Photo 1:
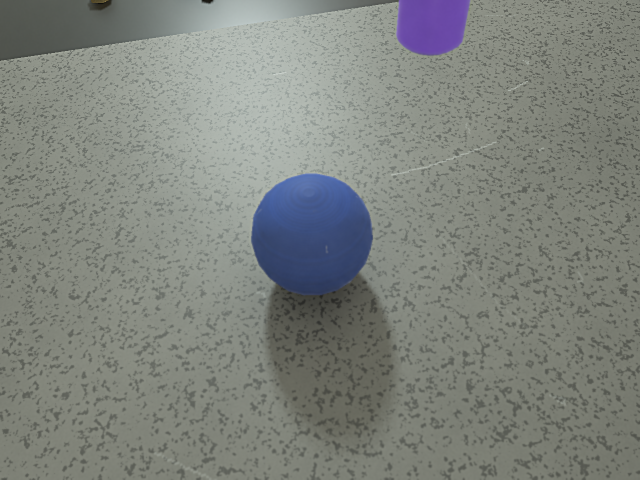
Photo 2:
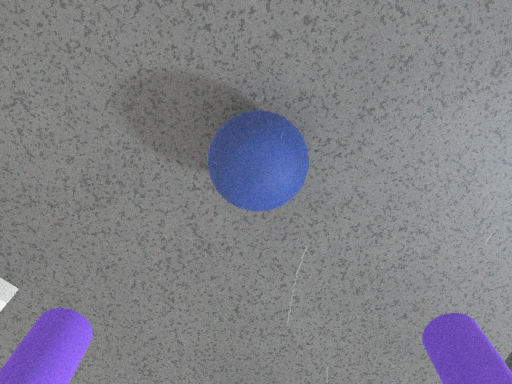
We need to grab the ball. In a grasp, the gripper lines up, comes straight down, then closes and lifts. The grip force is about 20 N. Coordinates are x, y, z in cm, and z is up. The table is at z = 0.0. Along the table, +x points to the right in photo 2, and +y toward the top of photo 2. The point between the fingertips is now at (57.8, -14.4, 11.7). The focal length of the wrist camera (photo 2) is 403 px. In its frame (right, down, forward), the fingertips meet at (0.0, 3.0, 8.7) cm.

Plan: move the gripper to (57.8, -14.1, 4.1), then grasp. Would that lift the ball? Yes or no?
No

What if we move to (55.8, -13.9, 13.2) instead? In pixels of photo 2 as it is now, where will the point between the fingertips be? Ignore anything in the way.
(145, 365)

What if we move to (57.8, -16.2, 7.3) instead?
(258, 277)

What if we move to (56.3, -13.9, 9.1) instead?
(202, 246)

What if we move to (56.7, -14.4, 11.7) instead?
(206, 328)

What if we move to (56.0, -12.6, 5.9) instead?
(203, 163)

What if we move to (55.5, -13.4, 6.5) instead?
(188, 192)
